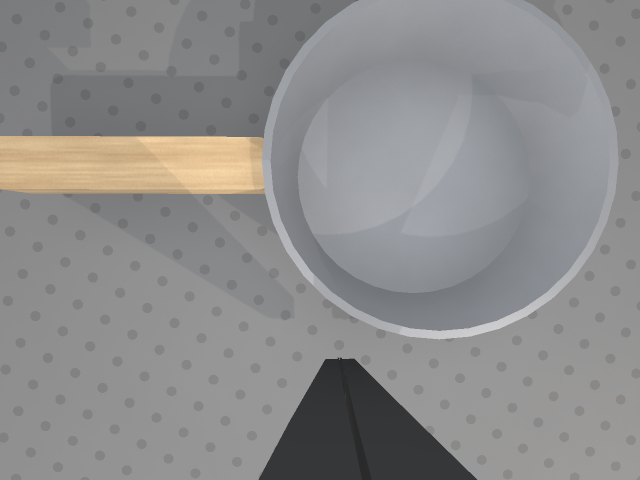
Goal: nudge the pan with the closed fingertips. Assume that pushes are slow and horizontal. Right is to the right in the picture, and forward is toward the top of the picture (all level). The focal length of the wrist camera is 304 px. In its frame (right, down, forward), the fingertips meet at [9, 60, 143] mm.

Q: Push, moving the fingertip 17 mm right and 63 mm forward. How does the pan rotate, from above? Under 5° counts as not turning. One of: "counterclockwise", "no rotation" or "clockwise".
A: no rotation

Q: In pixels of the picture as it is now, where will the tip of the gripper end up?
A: [376, 234]
